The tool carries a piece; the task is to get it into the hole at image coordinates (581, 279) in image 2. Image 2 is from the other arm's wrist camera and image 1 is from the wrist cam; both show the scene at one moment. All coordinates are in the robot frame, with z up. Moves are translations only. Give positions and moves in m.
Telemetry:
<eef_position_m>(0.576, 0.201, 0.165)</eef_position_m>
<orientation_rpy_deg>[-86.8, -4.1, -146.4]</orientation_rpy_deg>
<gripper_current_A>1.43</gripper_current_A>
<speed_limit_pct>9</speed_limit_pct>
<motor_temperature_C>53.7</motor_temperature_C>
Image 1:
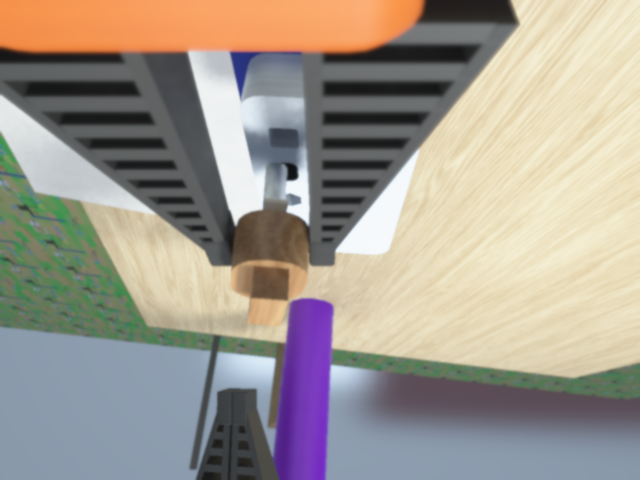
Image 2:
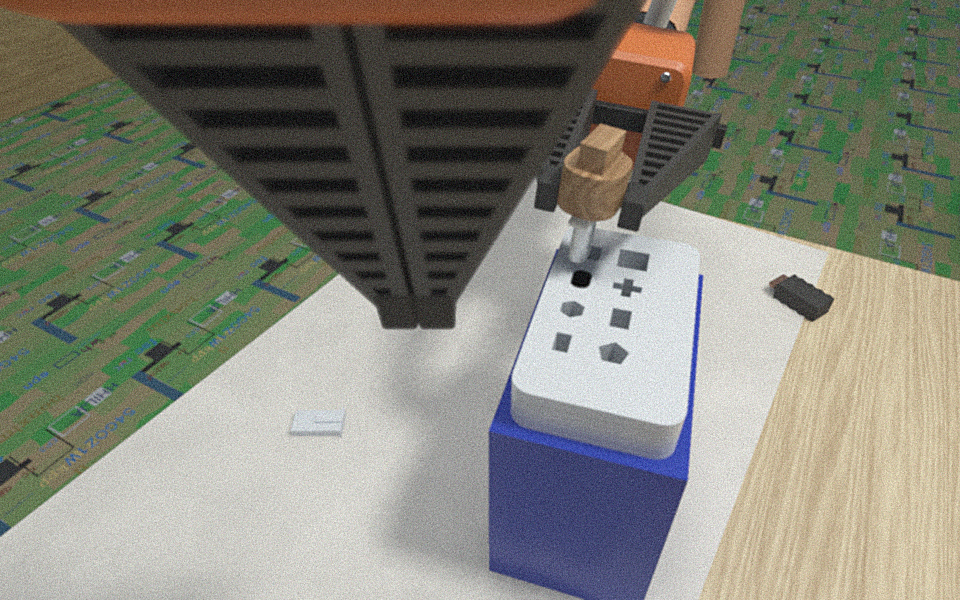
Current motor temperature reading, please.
53.7 C
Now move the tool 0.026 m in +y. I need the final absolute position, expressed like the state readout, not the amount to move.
(0.576, 0.227, 0.165)
